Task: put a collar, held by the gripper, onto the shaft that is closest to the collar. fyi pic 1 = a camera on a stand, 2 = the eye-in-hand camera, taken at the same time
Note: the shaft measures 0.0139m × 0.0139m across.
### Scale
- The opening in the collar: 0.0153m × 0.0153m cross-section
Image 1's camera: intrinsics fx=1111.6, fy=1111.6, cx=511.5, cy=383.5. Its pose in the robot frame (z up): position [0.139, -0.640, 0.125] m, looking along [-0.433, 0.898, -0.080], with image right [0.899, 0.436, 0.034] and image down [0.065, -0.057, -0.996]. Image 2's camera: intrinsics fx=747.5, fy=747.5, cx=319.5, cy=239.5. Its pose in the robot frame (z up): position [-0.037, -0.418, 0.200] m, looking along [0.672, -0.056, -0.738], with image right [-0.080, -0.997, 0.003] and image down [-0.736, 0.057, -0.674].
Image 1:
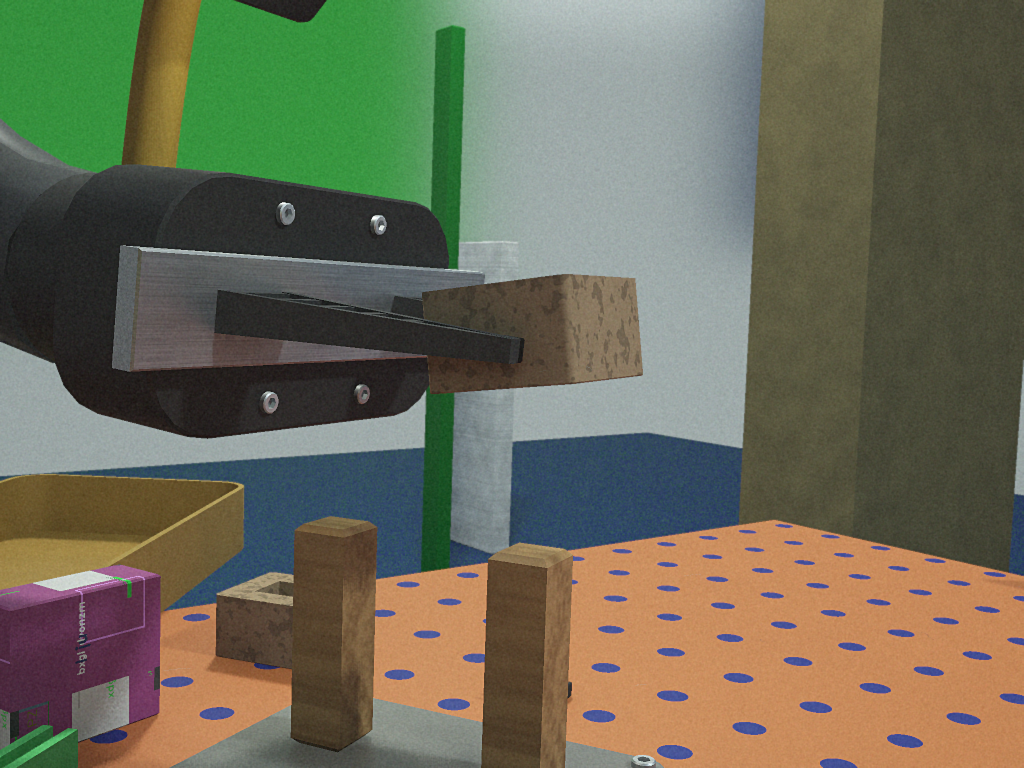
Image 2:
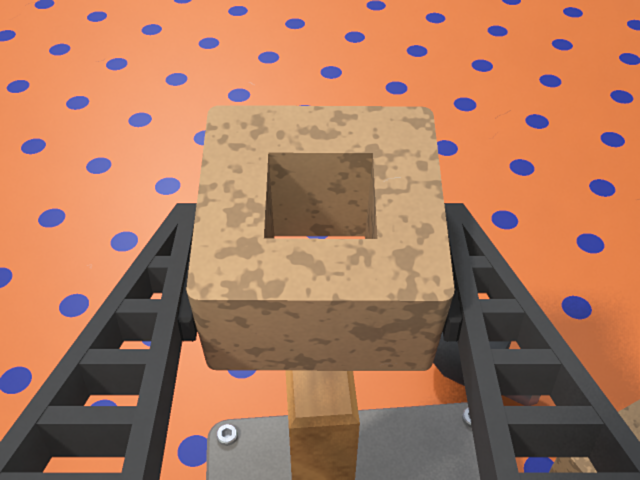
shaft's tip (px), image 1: (531, 550)
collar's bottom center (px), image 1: (539, 384)
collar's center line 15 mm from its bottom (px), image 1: (533, 314)
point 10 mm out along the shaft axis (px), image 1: (532, 504)
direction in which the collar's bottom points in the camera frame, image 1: [0.08, 1.00, 0.02]
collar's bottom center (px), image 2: (319, 274)
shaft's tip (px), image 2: (321, 391)
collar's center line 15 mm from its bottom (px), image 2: (320, 220)
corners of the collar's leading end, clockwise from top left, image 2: (222, 191), (416, 192), (433, 372), (205, 371)
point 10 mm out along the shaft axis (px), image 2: (321, 363)
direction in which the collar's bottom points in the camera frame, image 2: [-0.01, 0.57, 0.82]
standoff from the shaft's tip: 35.9 mm
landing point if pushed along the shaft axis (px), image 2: (319, 390)
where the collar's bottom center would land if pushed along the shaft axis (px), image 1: (533, 550)
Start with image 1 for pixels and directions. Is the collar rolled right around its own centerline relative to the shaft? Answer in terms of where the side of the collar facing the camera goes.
no
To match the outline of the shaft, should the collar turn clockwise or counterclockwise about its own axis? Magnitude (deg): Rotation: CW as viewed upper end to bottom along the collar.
5° counterclockwise
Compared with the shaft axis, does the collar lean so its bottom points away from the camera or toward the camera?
toward
